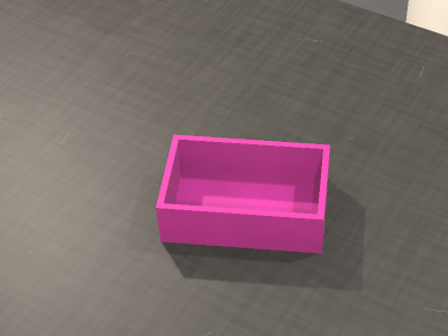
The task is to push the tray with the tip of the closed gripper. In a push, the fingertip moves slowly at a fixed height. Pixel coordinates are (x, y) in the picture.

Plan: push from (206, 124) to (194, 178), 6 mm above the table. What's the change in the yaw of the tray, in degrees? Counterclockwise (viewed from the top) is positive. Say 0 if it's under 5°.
13
